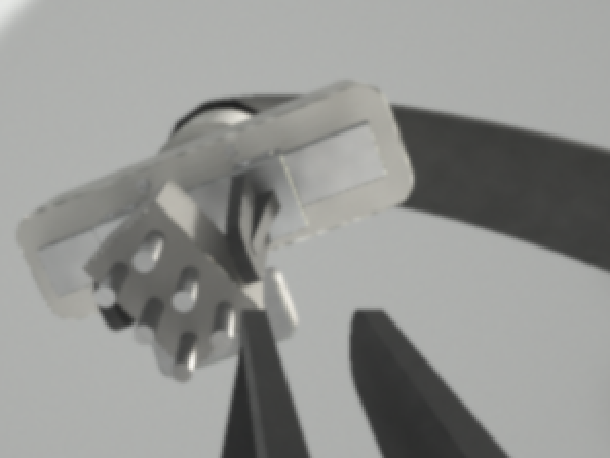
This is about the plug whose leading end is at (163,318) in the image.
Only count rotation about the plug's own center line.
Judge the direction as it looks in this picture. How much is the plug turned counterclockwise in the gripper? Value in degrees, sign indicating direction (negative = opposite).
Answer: 21
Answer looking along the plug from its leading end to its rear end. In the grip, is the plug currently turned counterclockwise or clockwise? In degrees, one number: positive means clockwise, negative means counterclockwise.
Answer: -21
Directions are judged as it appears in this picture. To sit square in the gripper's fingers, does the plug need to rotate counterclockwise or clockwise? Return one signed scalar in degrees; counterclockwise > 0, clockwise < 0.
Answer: -21
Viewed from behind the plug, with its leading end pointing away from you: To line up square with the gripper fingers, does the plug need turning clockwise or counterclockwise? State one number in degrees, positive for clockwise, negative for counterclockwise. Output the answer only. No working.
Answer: -21
